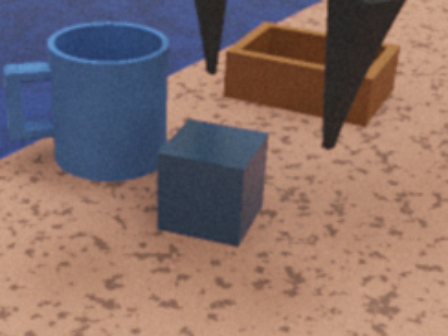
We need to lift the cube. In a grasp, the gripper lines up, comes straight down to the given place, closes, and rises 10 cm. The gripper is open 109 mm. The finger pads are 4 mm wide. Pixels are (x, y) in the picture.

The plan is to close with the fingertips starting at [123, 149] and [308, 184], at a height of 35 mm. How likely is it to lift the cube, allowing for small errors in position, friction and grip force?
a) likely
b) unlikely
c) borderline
a
